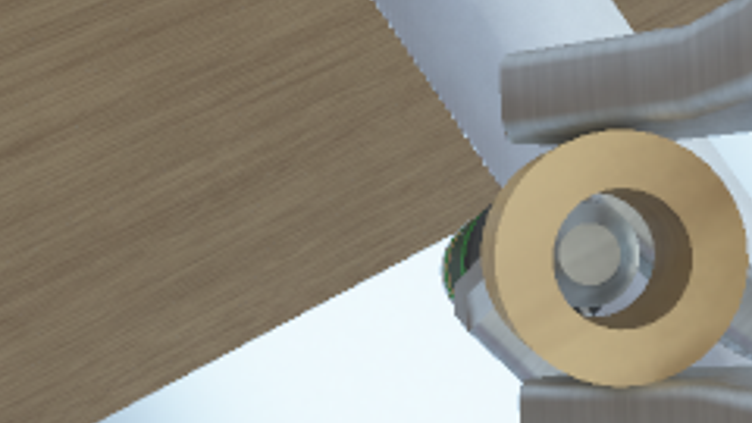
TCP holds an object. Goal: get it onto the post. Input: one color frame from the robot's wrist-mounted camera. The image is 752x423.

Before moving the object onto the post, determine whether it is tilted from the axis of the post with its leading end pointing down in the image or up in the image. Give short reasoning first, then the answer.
Leading end at [593, 255]
10 mm back along its center line: [610, 257]
If it were straight, that would be at [609, 252]
The difference has a component of 5.0 px down in the image
At about 13.92 px/mm, that's 5.0 / 13.92 = 0.4 mm
Its back end leans asin(0.4 / 10) = 2° that way, so its leading end points up in the image
So: up

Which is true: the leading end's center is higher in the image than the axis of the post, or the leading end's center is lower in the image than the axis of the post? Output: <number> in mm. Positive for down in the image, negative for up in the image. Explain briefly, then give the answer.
Leading end at [593, 255], post at [589, 254]
Gap along the axis ≈ 0.5 mm
Pushed straight on, it lands at [592, 255]
Its miss has a component of 0.8 px down in the image
Scale that way ≈ 12.84 px/mm
Offset = 0.8 / 12.84 = 0.1 mm
So: 0.1
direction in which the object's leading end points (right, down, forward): [-0.17, -0.09, 0.98]
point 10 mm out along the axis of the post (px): [605, 251]
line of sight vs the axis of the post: 7°
